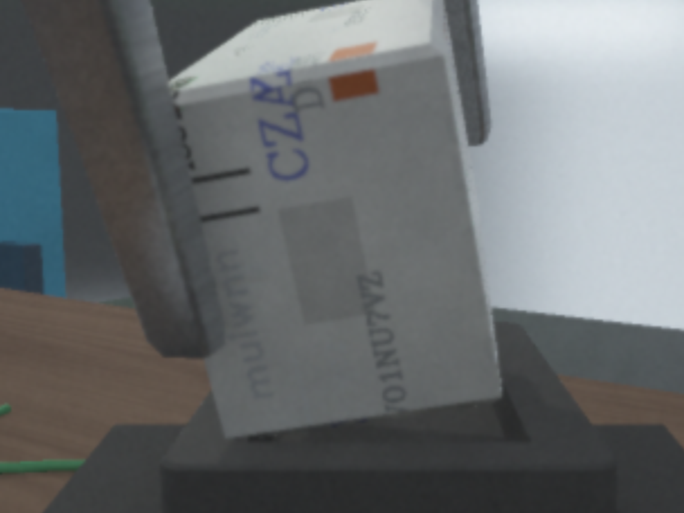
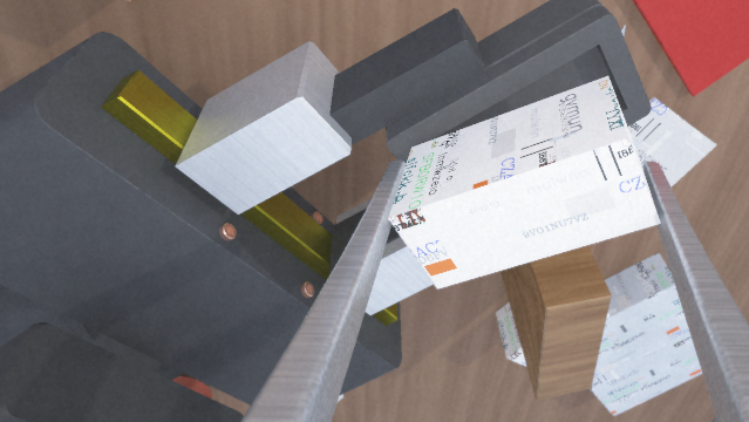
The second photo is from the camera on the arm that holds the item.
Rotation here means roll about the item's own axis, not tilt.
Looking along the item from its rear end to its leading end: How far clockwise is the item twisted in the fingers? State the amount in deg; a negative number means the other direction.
-23

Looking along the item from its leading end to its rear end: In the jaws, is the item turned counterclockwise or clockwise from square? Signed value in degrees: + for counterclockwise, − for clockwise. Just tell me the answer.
-23

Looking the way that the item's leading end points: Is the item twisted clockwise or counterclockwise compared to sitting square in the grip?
counterclockwise
